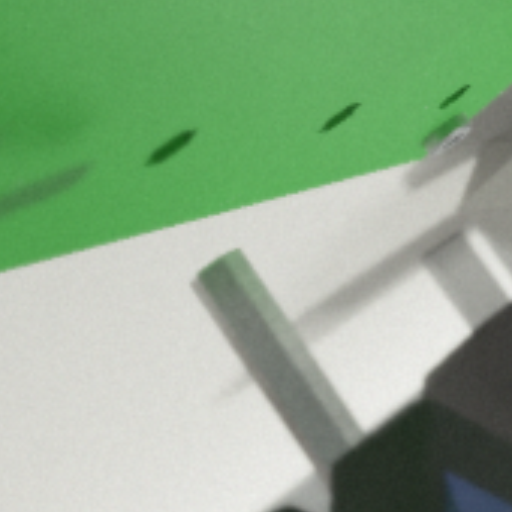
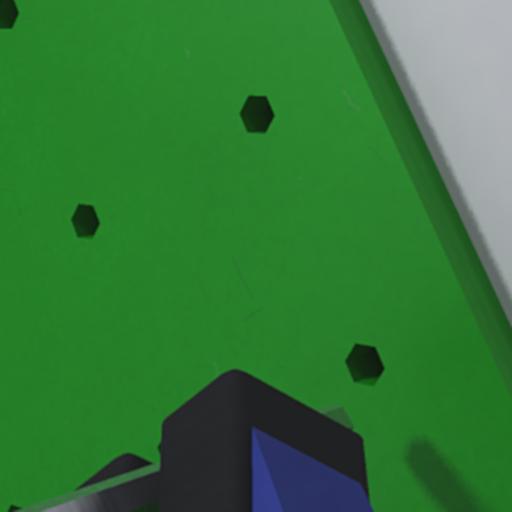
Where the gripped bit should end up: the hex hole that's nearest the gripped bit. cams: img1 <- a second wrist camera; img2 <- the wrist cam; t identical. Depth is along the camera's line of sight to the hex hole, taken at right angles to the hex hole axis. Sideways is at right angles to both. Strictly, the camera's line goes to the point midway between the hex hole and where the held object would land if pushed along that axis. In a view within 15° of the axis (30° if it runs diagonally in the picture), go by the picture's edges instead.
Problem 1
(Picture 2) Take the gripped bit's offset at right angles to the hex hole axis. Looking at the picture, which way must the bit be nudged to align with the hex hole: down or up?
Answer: Up

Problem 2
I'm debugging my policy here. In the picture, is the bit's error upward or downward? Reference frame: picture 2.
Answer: Downward

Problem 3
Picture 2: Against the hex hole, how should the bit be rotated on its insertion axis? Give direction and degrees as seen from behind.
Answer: Clockwise 10°
